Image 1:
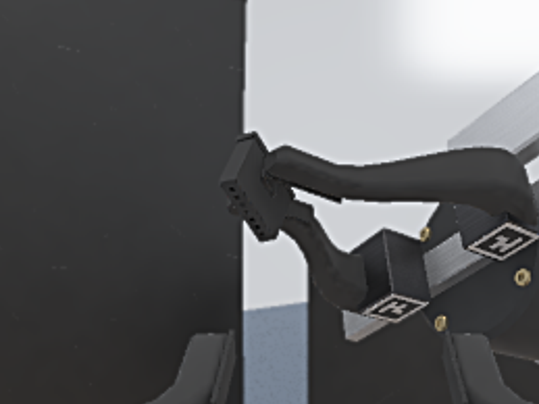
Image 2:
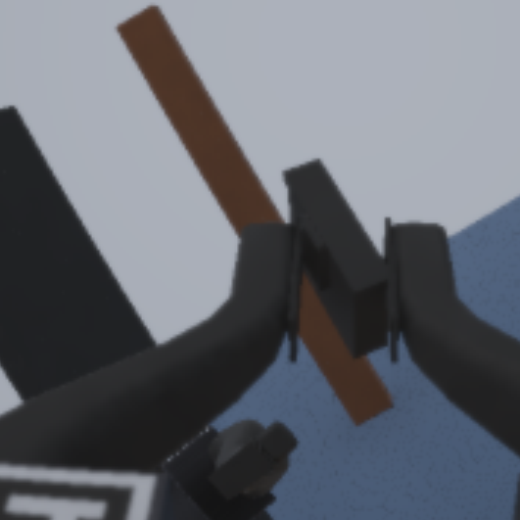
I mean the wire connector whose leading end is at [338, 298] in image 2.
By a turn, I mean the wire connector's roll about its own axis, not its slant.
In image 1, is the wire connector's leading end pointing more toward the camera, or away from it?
toward
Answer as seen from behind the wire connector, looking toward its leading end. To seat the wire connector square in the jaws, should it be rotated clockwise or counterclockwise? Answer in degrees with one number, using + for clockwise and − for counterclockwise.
+26
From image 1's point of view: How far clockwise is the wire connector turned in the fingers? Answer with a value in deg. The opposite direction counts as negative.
+26
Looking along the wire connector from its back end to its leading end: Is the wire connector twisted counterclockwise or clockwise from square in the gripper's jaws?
counterclockwise
